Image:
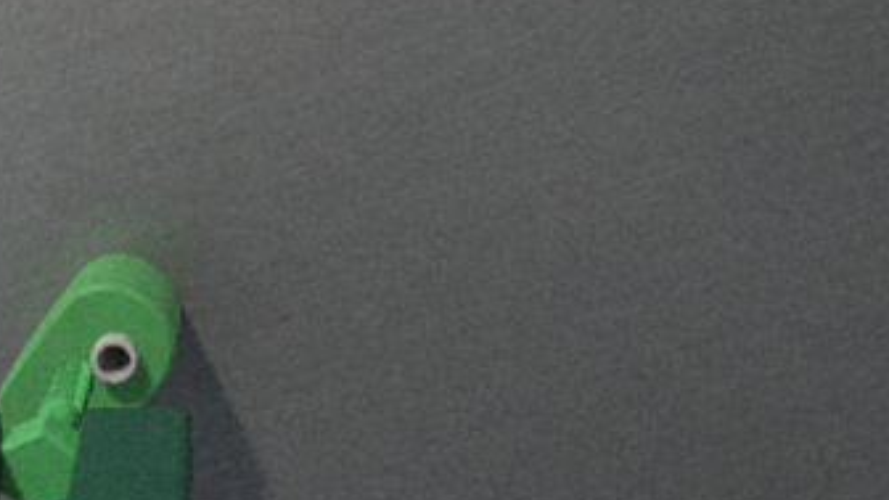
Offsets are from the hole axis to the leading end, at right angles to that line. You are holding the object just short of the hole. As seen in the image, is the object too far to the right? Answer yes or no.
No
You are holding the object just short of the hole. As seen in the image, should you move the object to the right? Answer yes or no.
Yes
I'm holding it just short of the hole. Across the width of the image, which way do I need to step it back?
To the right.
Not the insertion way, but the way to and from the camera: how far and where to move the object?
10.1 mm farther from the camera
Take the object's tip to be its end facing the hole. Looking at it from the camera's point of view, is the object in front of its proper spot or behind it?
front
